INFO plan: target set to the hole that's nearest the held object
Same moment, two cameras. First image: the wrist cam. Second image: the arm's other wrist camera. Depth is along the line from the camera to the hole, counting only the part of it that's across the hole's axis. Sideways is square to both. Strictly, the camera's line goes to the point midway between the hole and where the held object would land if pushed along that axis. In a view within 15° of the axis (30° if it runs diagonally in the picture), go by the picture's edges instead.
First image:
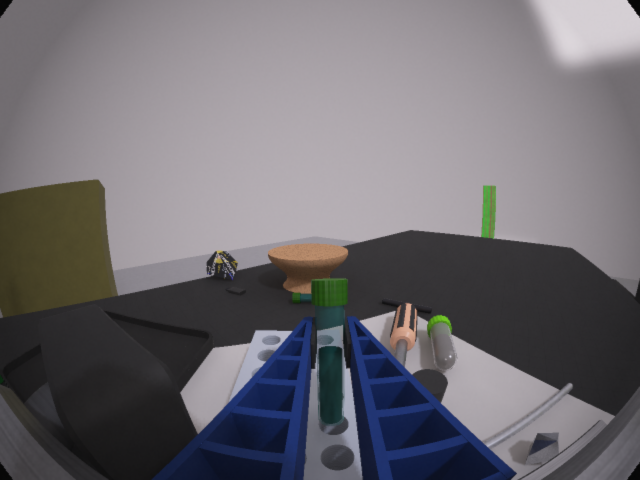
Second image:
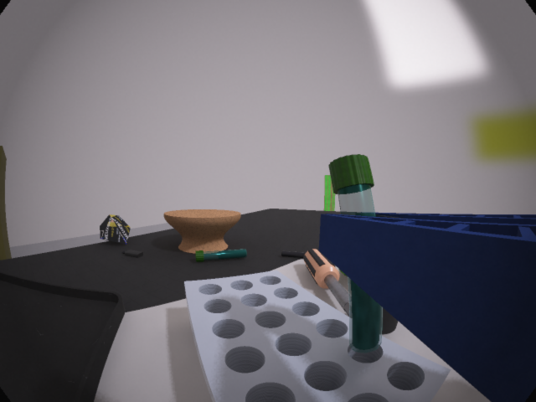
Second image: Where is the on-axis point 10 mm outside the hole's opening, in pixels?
(372, 329)

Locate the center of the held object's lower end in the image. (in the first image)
(331, 419)

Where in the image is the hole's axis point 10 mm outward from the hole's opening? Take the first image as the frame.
(334, 410)

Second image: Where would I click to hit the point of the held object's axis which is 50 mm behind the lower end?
(355, 200)

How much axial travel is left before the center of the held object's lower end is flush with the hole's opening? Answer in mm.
3.3 mm

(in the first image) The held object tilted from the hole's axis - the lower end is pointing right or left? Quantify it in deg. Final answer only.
Right, 1 degree

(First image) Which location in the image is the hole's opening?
(333, 423)

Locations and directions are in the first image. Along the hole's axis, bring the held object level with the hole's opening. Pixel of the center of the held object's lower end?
(331, 423)

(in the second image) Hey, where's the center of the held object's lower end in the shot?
(365, 345)

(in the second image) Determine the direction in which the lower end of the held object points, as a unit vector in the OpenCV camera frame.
[0.10, 0.98, -0.20]

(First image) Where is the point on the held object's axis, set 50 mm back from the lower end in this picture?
(329, 312)

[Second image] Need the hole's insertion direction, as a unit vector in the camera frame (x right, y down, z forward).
[-0.02, 1.00, 0.04]

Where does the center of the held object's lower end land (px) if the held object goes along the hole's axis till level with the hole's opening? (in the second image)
(363, 351)

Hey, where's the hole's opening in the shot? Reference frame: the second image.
(365, 350)

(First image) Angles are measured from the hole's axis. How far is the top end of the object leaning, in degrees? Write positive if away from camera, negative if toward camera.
+15°

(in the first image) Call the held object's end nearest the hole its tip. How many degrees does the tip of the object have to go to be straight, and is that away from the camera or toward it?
15°, away from the camera

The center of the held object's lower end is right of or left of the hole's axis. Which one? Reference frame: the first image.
Left

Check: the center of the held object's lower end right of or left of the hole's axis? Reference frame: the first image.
Left

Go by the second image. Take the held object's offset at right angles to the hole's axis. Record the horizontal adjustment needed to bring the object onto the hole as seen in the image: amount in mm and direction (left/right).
0.6 mm right

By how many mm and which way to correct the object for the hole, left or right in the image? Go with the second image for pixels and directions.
0.6 mm right
